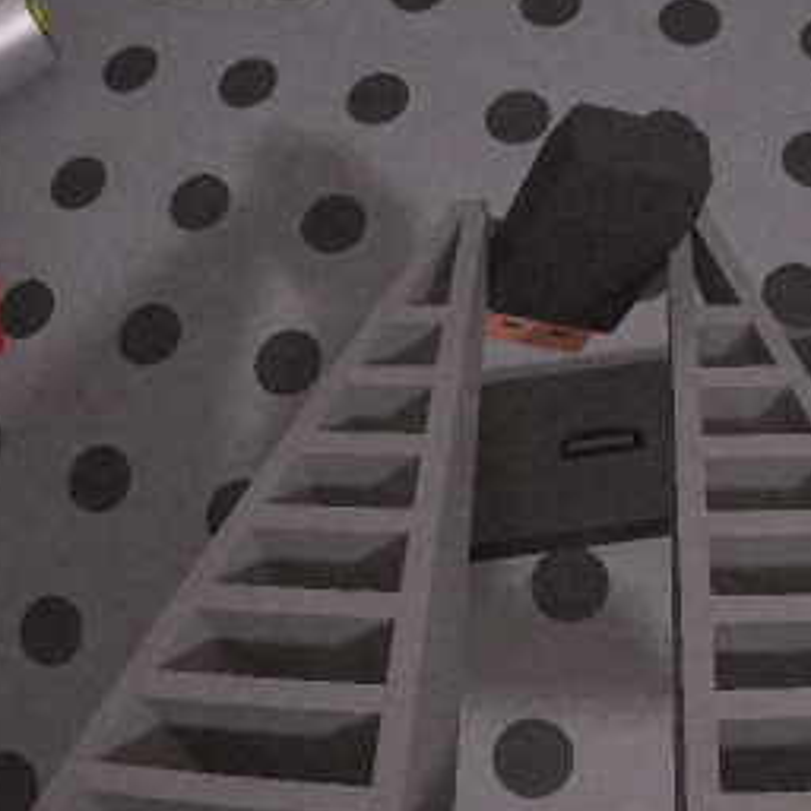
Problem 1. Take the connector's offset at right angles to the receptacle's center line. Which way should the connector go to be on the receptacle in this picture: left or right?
right
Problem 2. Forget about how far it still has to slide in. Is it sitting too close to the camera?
Yes
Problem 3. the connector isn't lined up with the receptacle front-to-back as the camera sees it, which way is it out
forward, toward the camera
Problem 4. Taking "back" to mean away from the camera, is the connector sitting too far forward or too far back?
too far forward
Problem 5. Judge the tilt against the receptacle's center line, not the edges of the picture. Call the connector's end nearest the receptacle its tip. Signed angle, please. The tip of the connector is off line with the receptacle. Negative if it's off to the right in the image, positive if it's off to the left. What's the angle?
25°
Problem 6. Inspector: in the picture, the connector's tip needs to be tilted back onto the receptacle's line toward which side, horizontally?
Right
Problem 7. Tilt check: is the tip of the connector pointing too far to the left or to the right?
left
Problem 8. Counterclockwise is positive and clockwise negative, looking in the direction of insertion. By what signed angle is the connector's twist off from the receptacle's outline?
-8°
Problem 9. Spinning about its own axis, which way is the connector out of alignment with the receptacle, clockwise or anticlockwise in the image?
It's out clockwise.
